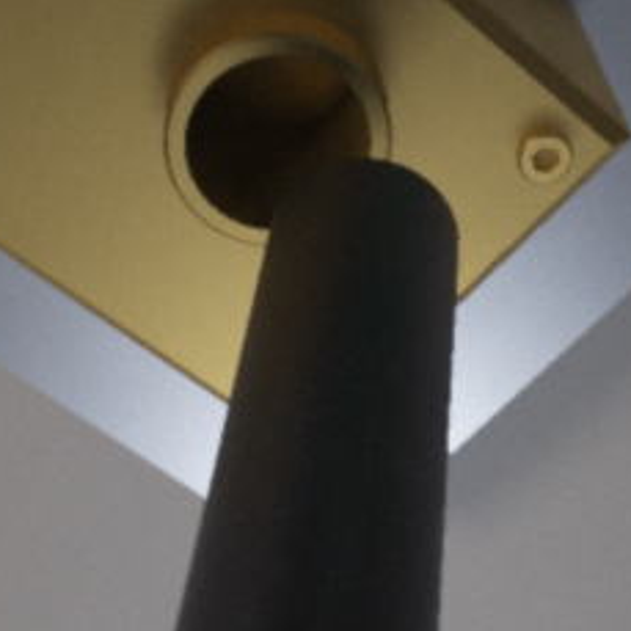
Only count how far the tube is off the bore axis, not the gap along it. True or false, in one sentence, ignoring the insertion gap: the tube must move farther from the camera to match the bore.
False, it must not move farther from the camera.
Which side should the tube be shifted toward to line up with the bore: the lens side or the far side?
the lens side
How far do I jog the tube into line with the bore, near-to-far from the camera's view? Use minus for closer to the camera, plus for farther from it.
-3.5 mm
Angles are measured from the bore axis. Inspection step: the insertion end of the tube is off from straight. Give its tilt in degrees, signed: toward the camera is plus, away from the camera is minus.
2°
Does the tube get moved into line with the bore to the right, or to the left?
left
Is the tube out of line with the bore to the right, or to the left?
right
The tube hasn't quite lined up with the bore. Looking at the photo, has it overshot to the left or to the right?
It has overshot to the right.
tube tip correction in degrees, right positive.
-8
